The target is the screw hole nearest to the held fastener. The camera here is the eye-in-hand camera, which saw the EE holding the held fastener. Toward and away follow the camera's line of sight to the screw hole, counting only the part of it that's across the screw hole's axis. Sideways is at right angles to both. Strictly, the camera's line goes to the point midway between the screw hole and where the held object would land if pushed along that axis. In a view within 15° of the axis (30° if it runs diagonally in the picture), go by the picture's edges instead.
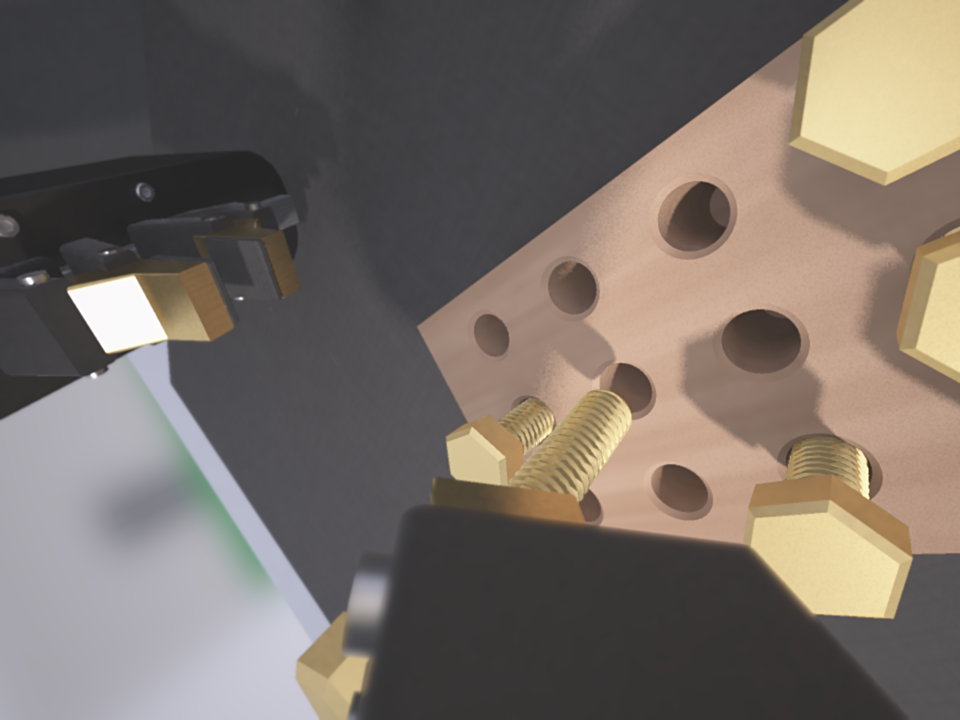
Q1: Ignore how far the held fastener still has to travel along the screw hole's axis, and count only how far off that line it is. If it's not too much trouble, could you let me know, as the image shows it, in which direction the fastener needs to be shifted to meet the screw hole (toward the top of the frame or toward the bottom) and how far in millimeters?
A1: Toward the top of the frame, 0.7 mm
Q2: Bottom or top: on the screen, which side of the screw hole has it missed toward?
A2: bottom
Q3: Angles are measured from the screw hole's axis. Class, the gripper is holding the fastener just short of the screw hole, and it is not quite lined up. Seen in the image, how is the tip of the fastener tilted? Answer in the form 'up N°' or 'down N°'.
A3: up 5°
